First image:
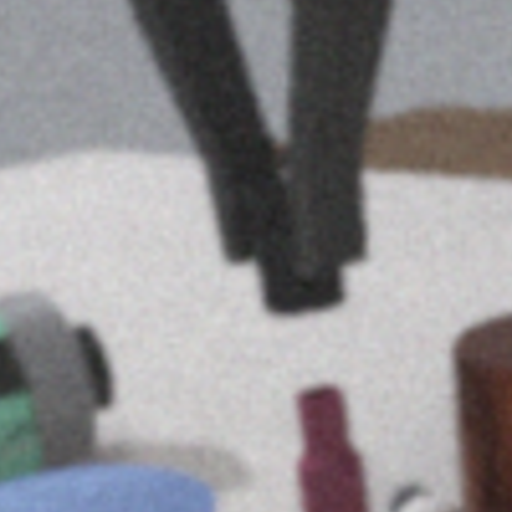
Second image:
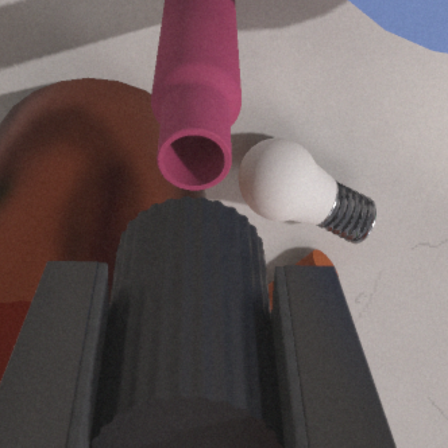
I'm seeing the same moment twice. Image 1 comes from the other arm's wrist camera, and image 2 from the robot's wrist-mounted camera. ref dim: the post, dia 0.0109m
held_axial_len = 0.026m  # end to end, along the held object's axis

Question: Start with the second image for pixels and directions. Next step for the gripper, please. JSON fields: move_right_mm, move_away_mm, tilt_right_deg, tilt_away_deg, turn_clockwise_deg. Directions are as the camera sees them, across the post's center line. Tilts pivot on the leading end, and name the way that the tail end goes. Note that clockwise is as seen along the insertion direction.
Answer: {"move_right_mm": 0.0, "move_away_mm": 0.5, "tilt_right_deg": -1, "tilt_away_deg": 0, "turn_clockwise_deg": 0}
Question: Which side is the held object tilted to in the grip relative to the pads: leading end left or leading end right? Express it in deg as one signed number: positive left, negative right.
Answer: 0.0
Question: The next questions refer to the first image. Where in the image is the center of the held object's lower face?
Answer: (305, 305)
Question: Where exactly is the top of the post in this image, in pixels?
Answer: (319, 392)
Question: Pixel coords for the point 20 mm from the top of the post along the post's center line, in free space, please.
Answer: (307, 301)
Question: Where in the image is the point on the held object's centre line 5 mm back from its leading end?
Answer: (302, 281)
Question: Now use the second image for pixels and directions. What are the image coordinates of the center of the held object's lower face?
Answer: (190, 255)
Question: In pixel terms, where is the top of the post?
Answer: (194, 160)
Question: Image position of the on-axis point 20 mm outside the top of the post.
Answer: (190, 263)
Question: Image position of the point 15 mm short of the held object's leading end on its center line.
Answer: (188, 363)
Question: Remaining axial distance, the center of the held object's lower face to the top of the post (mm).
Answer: 19.4 mm
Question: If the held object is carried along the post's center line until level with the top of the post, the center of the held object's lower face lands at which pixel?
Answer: (194, 157)
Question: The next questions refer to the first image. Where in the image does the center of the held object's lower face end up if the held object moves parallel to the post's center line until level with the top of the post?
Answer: (317, 392)
